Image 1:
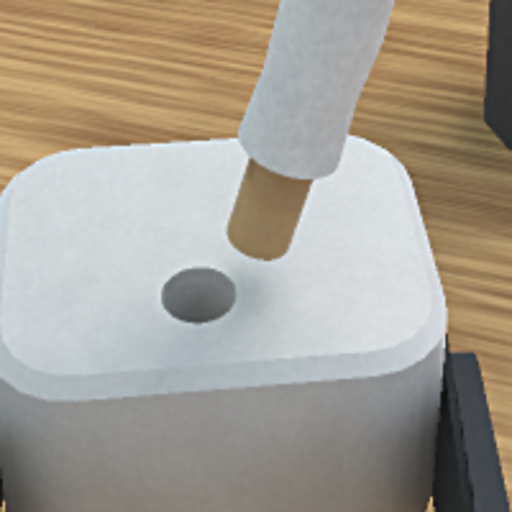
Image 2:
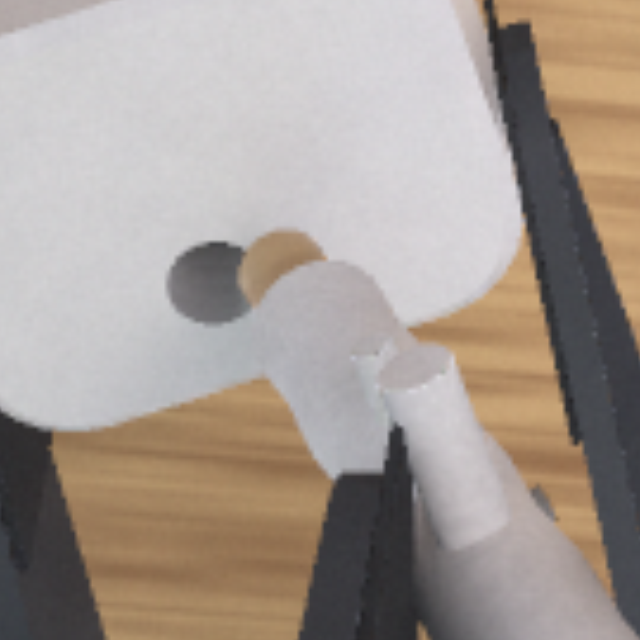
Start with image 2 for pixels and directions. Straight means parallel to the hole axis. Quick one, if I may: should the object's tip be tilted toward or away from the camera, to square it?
Toward
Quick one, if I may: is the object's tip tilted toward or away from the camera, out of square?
Away
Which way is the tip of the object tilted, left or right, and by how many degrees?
Left, 14.0 degrees
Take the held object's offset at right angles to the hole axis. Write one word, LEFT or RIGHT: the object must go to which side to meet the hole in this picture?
LEFT
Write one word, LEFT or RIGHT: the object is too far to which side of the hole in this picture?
RIGHT
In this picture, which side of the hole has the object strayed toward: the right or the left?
It has strayed toward the right.
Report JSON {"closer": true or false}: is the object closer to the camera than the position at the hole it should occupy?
{"closer": true}
